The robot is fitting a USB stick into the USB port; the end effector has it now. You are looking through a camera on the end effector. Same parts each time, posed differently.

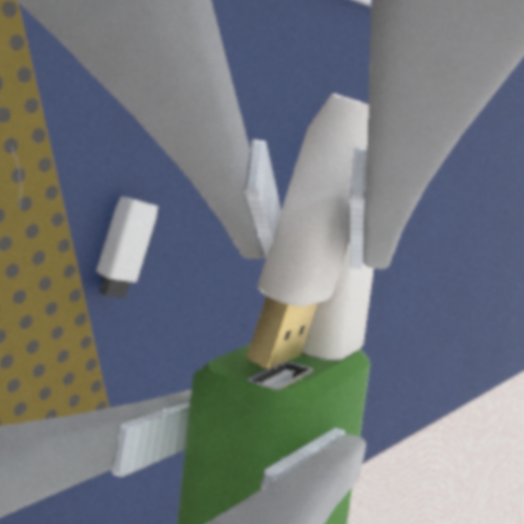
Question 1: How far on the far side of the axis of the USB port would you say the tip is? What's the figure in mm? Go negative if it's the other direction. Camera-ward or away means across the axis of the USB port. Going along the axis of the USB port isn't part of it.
1.0
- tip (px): (273, 357)

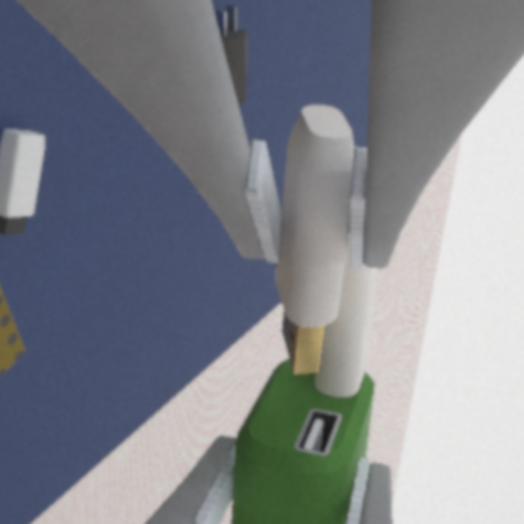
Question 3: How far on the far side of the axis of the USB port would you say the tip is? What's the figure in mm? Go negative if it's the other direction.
1.1
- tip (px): (299, 351)

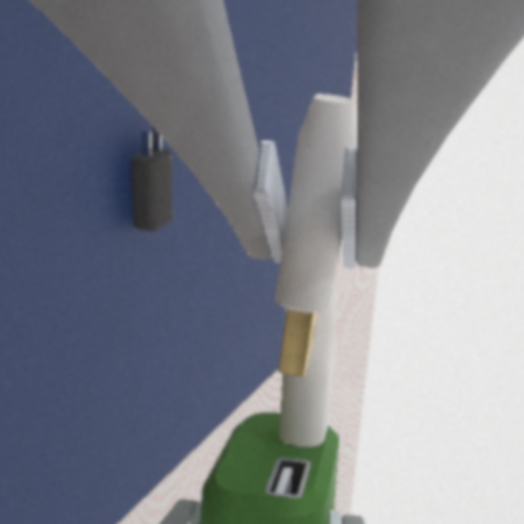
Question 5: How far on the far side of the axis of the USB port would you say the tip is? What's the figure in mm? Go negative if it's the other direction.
0.0
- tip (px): (295, 361)

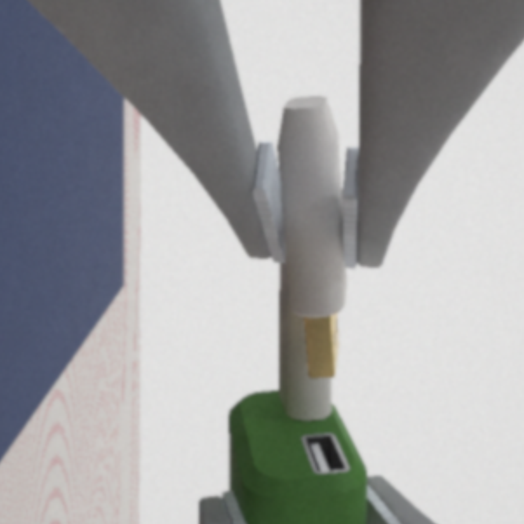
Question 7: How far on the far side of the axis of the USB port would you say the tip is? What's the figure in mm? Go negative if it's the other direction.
1.5
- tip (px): (324, 362)

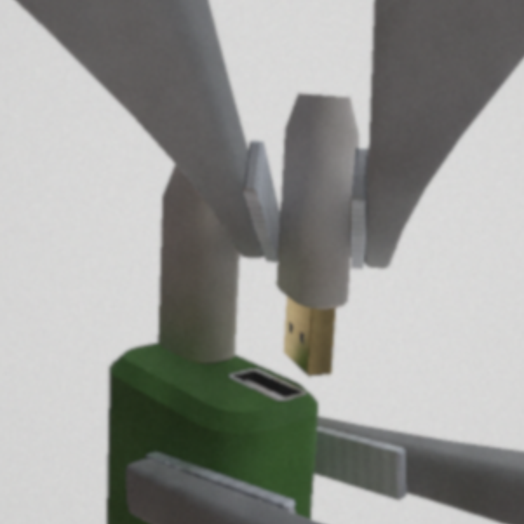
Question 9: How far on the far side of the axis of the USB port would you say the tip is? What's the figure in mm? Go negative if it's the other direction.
6.0
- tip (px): (306, 363)

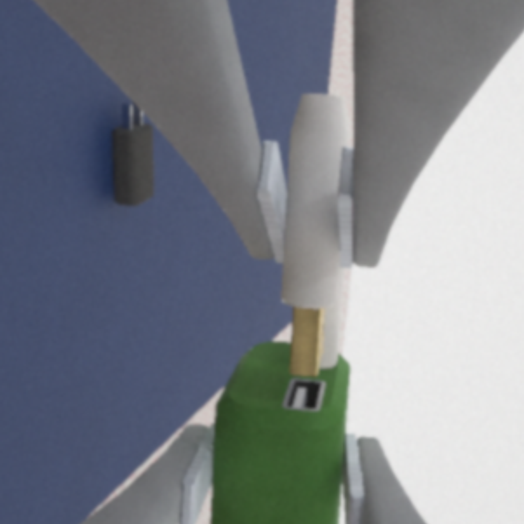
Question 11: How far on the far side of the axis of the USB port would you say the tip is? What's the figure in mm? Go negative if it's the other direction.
0.0
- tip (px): (306, 363)

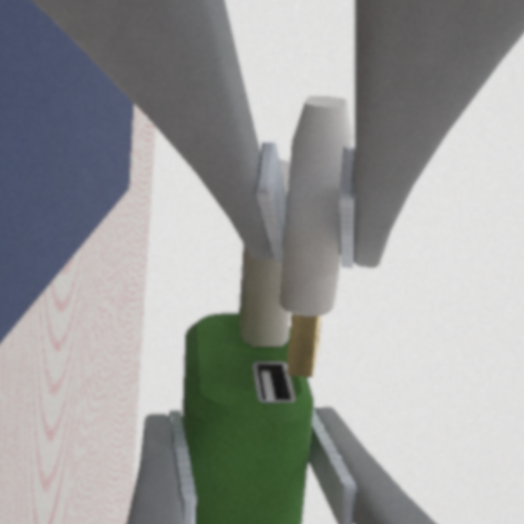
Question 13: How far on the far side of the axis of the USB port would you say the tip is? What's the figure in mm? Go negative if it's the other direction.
0.8
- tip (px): (303, 361)
